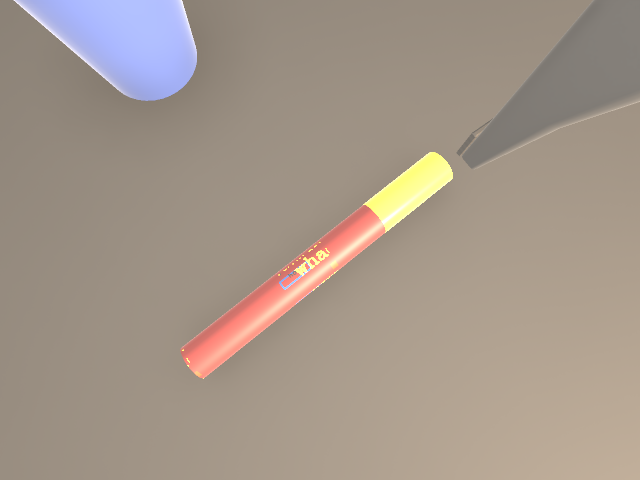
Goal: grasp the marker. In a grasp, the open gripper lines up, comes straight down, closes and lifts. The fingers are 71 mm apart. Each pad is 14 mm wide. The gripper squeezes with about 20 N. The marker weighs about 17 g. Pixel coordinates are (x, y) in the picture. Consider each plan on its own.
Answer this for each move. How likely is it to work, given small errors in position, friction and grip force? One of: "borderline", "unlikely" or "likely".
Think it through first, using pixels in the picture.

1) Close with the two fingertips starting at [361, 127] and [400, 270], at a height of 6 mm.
Way in: clear.
The fingers overlap it by 10 mm from their tips.
Width at the pads: 25 mm
Once gripped, the pads press on it head-on.
Weight: about 17 g
Center of mass: [322, 259], 34 mm horizontally from the middle of where it's gripped
The pads can hold that.
Answer: likely

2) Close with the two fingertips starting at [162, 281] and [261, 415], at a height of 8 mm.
Way in: clear.
The fingers overlap it by 8 mm from their tips.
Width at the pads: 15 mm
Once gripped, the pads press on it about 5° from head-on.
Weight: about 17 g
Center of mass: [322, 259], 61 mm horizontally from the middle of where it's gripped
The pads can hold that.
Answer: likely

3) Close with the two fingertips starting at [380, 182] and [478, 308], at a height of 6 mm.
Way in: clear.
The fingers overlap it by 10 mm from their tips.
Width at the pads: 17 mm
Once gripped, the pads press on it head-on.
Weight: about 17 g
Center of mass: [322, 259], 43 mm horizontally from the middle of where it's gripped
The pads can hold that.
Answer: likely

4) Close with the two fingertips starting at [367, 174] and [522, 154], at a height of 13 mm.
Way in: clear.
The fingers overlap it by 3 mm from their tips.
They meet a corner or a slope.
That's too steep for friction to hold.
Answer: unlikely

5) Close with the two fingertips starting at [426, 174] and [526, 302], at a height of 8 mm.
Way in: a finger hits the marker at [443, 159].
Answer: unlikely
